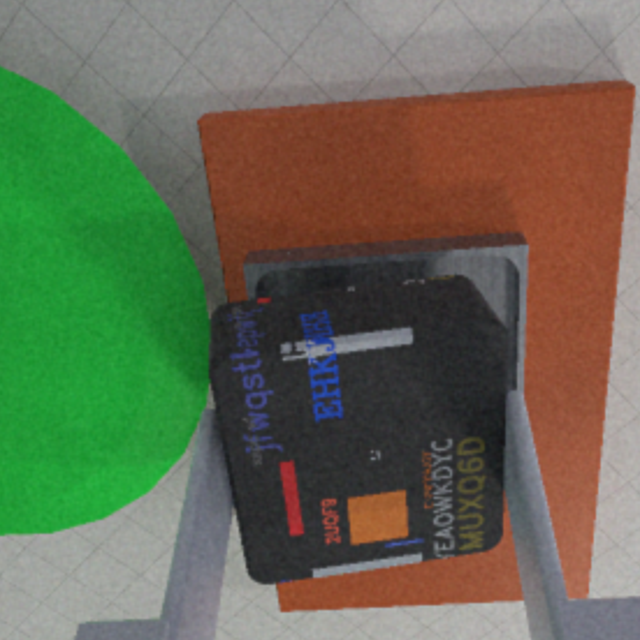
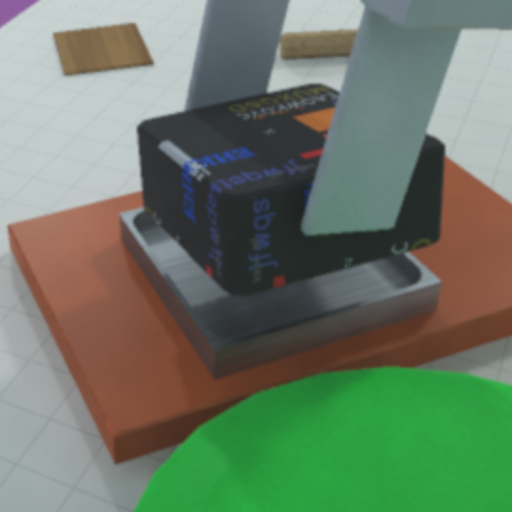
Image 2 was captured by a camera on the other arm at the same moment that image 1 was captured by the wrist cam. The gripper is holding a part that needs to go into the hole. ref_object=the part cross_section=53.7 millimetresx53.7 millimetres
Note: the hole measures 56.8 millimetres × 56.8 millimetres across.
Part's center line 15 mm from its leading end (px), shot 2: [280, 167]
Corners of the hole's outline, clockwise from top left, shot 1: [250, 271], [520, 252], [514, 478], [283, 491]
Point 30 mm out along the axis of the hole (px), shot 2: [273, 144]
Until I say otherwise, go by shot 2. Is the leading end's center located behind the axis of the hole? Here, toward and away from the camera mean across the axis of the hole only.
No
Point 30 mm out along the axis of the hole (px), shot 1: [394, 450]
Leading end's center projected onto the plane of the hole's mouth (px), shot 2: [279, 265]
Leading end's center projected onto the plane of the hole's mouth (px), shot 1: [354, 378]
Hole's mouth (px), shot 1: [391, 382]
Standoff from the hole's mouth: 13 mm
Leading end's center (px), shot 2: [281, 224]
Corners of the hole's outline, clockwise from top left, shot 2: [126, 215], [308, 167], [432, 279], [217, 344]
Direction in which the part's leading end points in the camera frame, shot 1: [-0.14, -0.53, 0.83]
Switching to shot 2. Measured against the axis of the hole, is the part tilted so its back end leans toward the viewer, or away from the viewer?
Away
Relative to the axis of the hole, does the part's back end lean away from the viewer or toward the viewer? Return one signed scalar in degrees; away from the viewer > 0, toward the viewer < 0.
8
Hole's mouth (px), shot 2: [268, 245]
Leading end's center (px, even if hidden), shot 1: [352, 404]
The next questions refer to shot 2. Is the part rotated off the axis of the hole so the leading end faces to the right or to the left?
Right
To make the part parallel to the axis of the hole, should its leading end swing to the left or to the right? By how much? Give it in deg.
4 degrees left
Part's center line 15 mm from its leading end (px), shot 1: [363, 440]
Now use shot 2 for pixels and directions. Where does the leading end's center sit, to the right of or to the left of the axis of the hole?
Right
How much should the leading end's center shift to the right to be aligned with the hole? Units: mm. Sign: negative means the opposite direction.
-3
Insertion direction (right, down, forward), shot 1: [0.02, -0.53, 0.85]
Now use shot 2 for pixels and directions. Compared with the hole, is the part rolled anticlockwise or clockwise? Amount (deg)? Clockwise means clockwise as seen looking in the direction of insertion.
0 degrees
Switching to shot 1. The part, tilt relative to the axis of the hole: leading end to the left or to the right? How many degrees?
9 degrees left
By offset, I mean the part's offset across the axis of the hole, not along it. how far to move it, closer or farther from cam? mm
farther, 1 mm
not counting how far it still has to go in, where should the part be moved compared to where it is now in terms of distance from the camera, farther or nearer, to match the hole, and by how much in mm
farther, 1 mm
